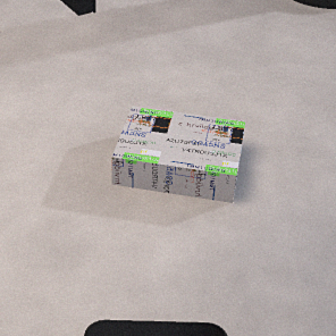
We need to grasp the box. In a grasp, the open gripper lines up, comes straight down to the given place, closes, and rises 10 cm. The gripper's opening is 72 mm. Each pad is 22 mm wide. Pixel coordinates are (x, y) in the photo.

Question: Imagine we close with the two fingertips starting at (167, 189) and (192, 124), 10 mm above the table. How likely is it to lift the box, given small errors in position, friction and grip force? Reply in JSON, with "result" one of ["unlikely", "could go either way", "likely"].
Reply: {"result": "likely"}
